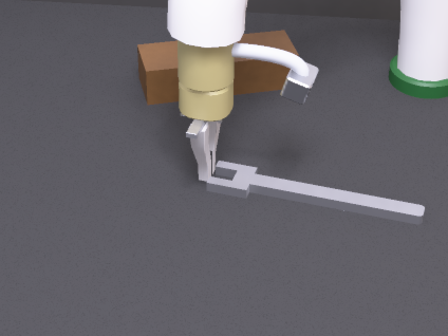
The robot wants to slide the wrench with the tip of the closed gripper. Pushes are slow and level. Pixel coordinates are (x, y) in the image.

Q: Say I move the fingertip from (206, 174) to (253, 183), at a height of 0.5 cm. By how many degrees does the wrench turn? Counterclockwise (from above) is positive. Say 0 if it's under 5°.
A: 0

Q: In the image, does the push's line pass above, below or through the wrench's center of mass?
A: Through it

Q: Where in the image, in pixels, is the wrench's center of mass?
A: (306, 193)

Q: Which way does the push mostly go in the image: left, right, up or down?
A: right
